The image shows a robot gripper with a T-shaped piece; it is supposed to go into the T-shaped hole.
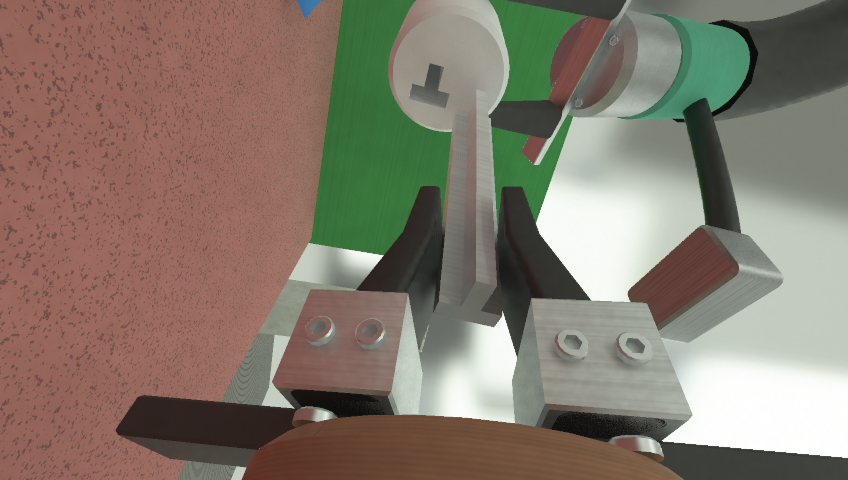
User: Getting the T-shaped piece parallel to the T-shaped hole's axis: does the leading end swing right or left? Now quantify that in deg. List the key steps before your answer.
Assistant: Leading end at (475, 108)
50 mm back along its center line: (475, 181)
If it were straight, that would be at (479, 182)
The difference has a component of 4.6 px left
At about 3.37 px/mm, that's 4.6 / 3.37 = 1.4 mm
Its rear end leans asin(1.4 / 50) = 2° that way, so its leading end points right
Answer: 2 degrees left
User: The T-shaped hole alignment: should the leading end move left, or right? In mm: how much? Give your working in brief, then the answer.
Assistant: Leading end at (475, 108), T-shaped hole at (431, 85)
Gap along the axis ≈ 6.9 mm
Pushed straight in, it lands at (475, 101)
Its miss has a component of 44.0 px right
Scale that way ≈ 2.45 px/mm
Offset = 44.0 / 2.45 = 18.0 mm
Answer: 18.0 mm left
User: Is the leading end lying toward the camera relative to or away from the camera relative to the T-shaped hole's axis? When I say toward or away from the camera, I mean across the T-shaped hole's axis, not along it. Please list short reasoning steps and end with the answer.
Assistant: Leading end at (475, 108), T-shaped hole at (431, 85)
Gap along the axis ≈ 6.9 mm
Pushed straight in, it lands at (475, 101)
Its miss has a component of 15.0 px away from the camera
Scale that way ≈ 2.46 px/mm
Offset = 15.0 / 2.46 = 6.1 mm
Answer: Away
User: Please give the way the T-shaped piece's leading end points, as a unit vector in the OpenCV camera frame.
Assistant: [0.11, -0.70, 0.70]
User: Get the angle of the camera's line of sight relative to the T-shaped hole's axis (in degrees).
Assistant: 21
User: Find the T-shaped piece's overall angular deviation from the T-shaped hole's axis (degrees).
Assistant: 2
